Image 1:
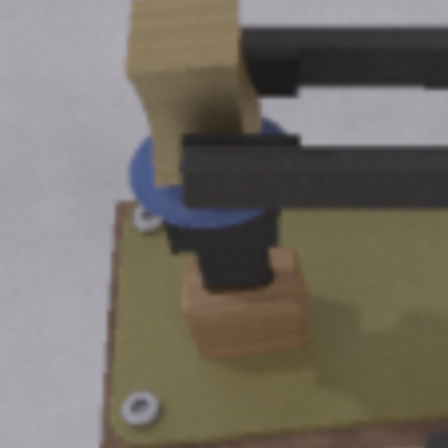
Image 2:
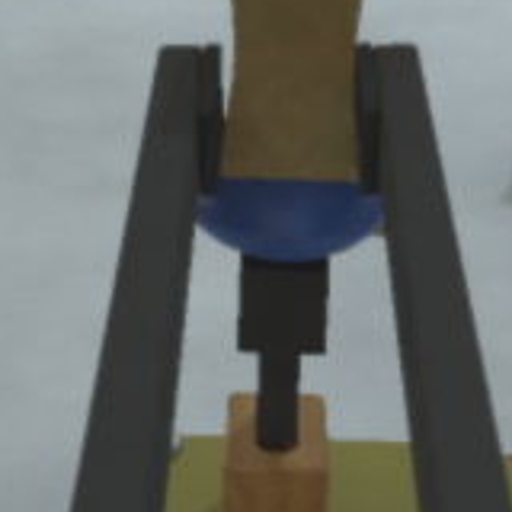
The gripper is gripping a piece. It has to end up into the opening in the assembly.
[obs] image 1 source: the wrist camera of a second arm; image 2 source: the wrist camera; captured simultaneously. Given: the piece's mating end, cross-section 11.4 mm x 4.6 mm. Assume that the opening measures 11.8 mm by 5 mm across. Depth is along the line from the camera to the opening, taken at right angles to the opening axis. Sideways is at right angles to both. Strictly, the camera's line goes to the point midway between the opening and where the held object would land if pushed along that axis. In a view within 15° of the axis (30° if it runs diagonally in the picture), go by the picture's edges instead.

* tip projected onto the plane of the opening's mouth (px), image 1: (238,279)
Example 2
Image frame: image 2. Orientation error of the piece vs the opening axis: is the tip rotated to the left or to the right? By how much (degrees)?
0°
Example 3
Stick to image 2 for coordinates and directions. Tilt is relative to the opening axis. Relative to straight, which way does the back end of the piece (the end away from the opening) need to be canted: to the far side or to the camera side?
Far side
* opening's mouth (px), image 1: (238,279)
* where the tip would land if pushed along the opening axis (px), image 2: (276,427)
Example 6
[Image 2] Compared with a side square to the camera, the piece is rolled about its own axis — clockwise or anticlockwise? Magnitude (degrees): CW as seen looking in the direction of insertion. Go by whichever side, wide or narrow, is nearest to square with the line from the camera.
1° anticlockwise
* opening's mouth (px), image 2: (276,427)
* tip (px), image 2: (276,416)
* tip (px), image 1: (237,274)
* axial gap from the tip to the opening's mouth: 0.14 cm
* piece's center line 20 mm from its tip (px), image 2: (284,249)
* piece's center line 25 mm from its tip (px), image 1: (214,171)
